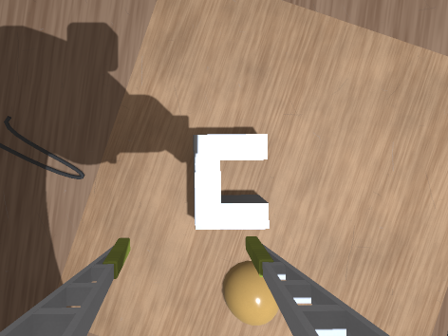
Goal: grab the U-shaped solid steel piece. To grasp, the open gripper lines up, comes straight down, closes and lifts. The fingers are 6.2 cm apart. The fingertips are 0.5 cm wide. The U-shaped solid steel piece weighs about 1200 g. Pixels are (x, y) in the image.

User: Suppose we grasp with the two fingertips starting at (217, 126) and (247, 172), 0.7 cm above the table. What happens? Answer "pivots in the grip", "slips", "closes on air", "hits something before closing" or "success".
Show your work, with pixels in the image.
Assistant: Way in: clear.
The fingers overlap it by 2.5 cm from their tips.
Width at the pads: 3.5 cm
Once gripped, the pads press on it about 35° from head-on.
Weight: about 1200 g
Center of mass: (223, 178), 3.6 cm horizontally from the middle of where it's gripped
That's more twist than the pads can resist.
Answer: pivots in the grip
